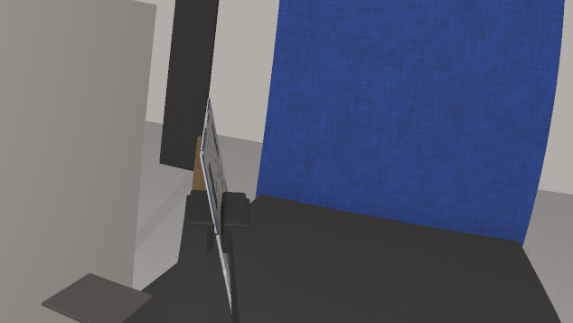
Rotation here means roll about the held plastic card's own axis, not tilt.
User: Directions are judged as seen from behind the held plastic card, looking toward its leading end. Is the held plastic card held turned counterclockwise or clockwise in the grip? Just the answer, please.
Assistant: counterclockwise
